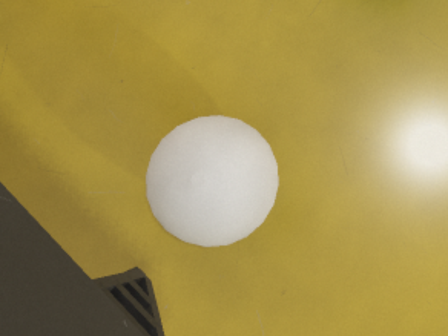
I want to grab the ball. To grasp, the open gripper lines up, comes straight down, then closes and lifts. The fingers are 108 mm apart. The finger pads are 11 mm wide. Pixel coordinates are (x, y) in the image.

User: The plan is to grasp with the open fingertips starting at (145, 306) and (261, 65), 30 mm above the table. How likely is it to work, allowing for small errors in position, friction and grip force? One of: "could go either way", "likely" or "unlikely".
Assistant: likely
